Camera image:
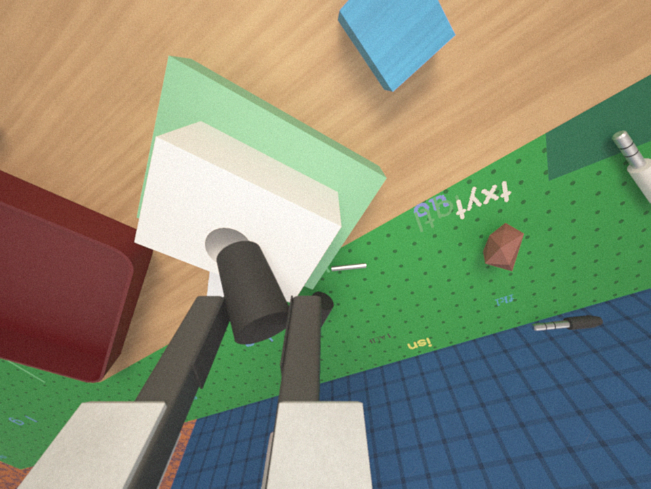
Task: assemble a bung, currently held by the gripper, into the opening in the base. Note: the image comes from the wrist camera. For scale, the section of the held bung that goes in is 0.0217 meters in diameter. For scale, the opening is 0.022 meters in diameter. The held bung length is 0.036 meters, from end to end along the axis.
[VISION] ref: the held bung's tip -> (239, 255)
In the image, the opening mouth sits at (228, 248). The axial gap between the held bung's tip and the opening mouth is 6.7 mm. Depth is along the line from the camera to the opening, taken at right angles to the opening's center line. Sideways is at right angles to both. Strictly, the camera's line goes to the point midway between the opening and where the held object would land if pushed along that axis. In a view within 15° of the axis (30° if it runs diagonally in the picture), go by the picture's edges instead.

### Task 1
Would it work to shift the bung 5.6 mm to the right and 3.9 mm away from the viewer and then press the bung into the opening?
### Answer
No. That move goes the wrong way. Tilt the bung's rear end 34° to the left and 6° toward the viewer, pivoting on its tip. Move the bung 5.6 mm to the left and 3.9 mm away from the viewer. Then slide it straight in.
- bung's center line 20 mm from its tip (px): (252, 293)
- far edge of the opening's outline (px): (220, 264)
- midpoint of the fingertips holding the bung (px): (260, 306)
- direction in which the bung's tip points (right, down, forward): [-0.43, -0.74, 0.52]
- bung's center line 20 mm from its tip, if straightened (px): (225, 284)
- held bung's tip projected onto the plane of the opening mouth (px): (243, 247)
